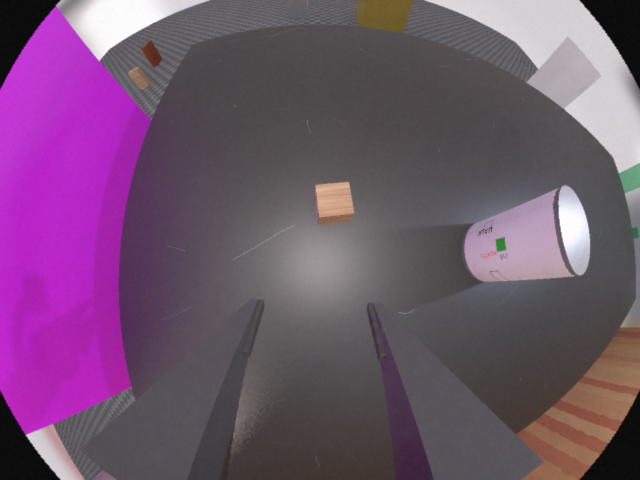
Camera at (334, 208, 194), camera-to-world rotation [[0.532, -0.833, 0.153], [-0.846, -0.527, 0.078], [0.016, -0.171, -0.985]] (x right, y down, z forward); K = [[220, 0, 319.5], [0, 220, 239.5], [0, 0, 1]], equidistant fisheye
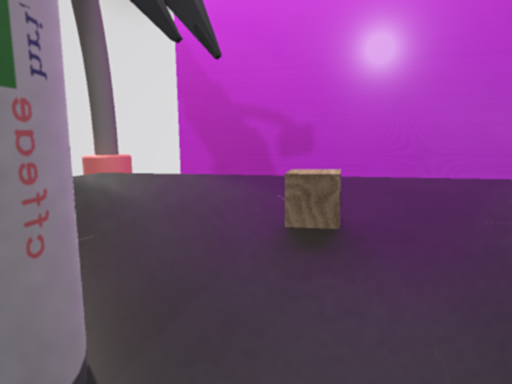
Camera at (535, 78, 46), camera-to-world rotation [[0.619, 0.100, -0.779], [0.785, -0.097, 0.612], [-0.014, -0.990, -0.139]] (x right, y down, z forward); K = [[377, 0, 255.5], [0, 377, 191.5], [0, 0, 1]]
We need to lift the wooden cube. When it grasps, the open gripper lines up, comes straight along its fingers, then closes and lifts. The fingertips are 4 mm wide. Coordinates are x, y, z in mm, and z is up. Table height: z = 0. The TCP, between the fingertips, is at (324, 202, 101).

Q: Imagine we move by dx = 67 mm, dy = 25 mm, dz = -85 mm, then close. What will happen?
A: It's held firmly, and lifts cleanly.
